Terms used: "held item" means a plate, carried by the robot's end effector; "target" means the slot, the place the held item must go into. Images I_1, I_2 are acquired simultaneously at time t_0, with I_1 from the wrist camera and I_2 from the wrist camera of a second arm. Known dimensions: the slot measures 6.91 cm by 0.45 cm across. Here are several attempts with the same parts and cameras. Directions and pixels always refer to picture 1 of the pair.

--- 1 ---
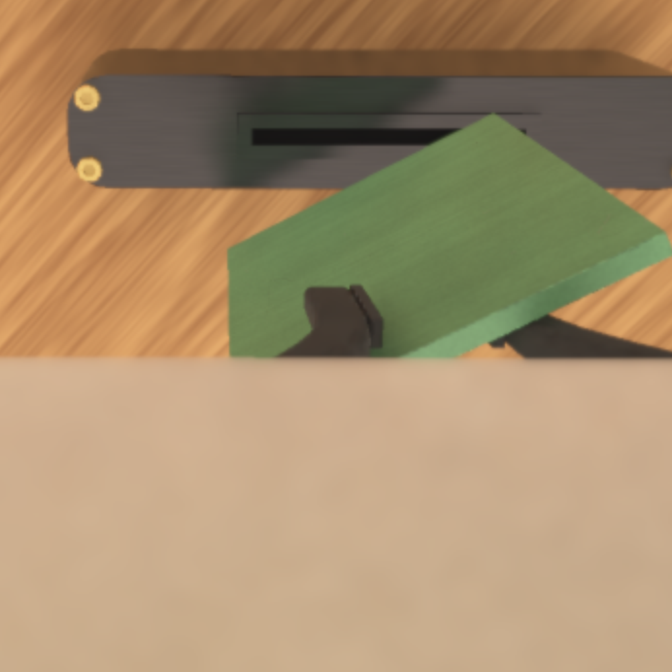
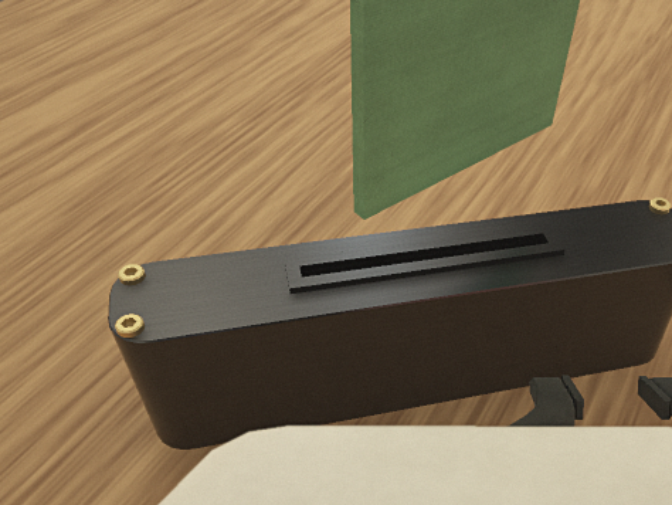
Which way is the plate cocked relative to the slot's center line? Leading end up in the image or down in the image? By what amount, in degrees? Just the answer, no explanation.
2° down
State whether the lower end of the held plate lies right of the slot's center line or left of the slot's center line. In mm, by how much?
10.0 mm left
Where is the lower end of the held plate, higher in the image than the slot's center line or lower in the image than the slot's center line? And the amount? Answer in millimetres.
7.2 mm lower
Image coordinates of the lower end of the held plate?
[360, 189]
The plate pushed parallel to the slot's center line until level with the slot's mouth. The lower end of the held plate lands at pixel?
[347, 165]

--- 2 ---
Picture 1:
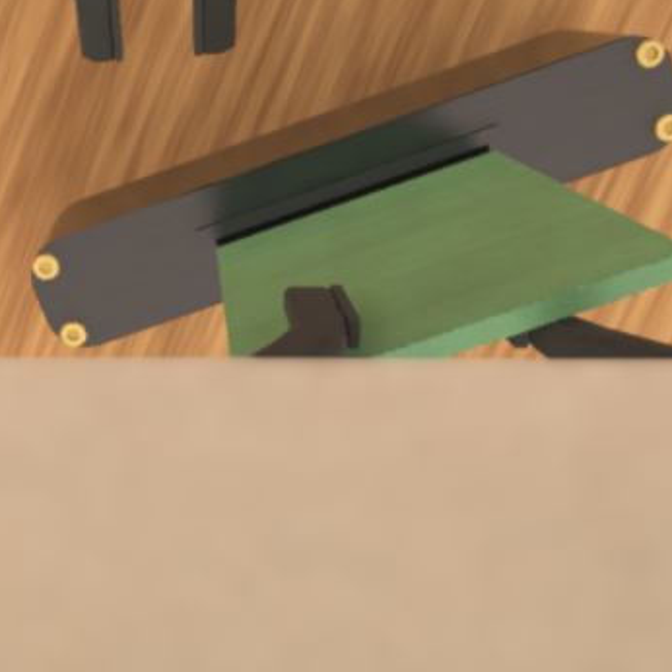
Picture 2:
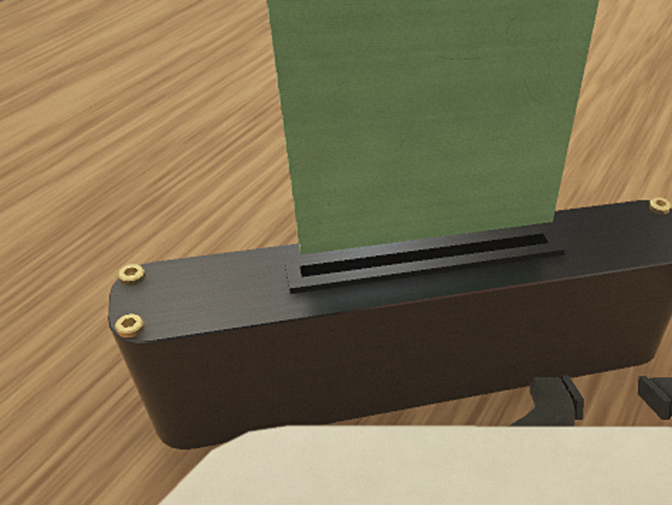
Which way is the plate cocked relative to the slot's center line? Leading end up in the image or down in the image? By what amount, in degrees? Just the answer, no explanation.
0°
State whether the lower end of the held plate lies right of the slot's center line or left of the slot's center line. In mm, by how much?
0.2 mm left
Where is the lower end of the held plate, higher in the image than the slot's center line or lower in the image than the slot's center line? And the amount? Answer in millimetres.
0.1 mm lower
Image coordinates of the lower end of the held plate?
[356, 207]
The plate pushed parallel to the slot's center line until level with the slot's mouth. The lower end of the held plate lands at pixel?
[351, 201]

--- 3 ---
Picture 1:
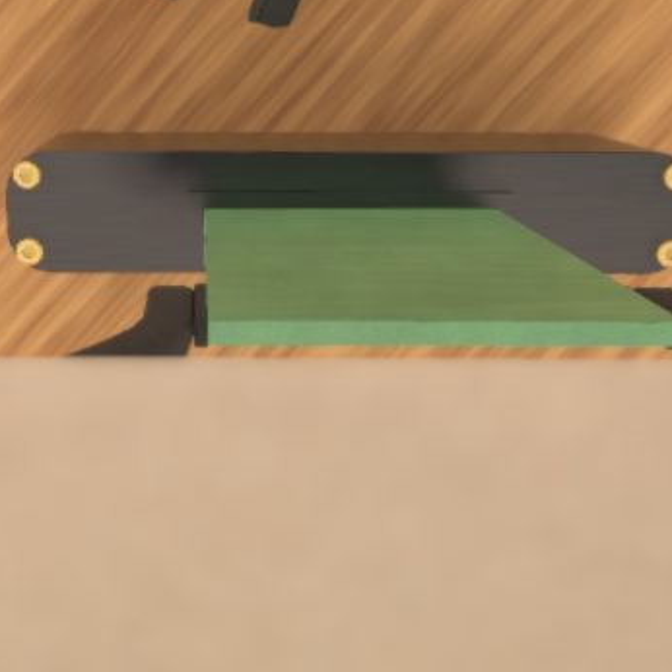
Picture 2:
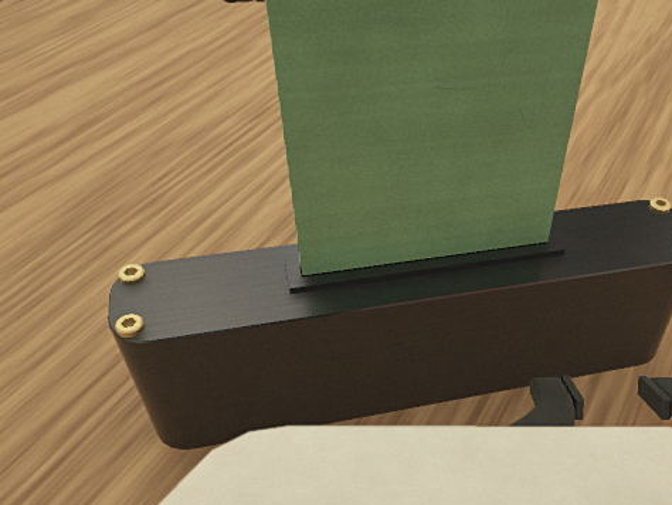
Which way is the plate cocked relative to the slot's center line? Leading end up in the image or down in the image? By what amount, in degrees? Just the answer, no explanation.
0°
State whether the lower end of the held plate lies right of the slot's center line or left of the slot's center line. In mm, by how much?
0.0 mm
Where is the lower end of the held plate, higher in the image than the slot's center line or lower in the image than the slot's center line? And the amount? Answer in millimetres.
0.0 mm
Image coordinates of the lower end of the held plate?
[349, 216]
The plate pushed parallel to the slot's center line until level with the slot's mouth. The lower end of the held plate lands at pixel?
[349, 216]
